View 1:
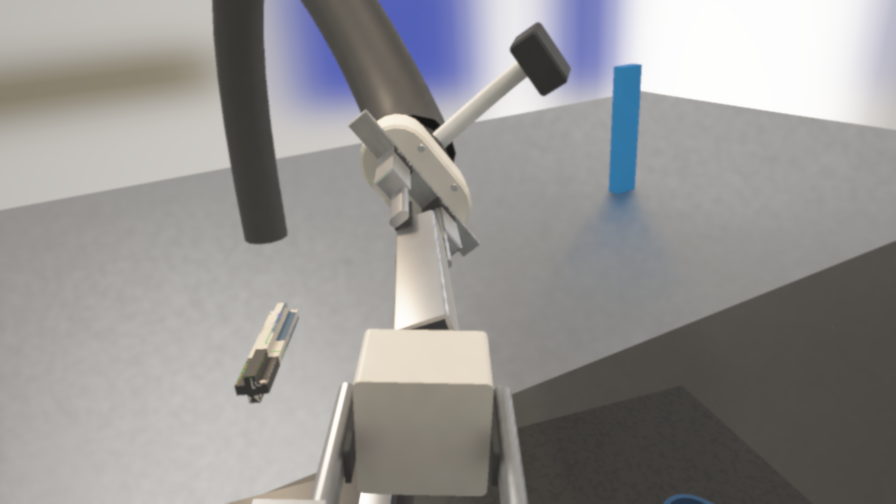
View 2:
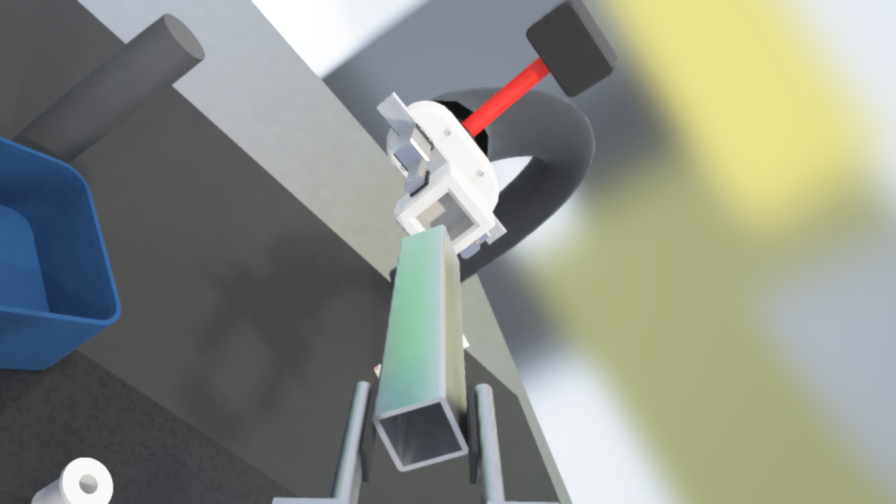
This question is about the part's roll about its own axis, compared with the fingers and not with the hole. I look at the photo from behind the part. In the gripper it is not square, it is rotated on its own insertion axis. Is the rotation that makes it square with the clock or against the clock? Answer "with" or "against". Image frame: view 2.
with

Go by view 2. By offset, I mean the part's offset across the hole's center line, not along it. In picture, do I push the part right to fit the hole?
Yes

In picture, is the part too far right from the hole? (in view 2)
No

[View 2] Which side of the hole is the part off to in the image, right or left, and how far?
Left, 5.9 mm

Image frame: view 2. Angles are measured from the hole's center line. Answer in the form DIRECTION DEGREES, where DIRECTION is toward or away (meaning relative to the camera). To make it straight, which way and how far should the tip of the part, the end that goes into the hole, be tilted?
away 4.7

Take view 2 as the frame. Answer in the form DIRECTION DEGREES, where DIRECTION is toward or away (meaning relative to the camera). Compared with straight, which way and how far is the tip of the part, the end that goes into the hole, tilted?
toward 4.7

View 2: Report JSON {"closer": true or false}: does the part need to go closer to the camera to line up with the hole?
{"closer": true}

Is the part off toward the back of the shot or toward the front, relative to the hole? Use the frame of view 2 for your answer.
Toward the back

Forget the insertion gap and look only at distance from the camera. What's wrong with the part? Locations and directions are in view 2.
Too far from the camera.

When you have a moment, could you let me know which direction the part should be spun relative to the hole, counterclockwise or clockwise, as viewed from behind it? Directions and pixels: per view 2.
Counterclockwise

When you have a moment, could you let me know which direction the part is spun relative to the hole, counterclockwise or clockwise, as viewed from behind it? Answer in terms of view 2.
Clockwise
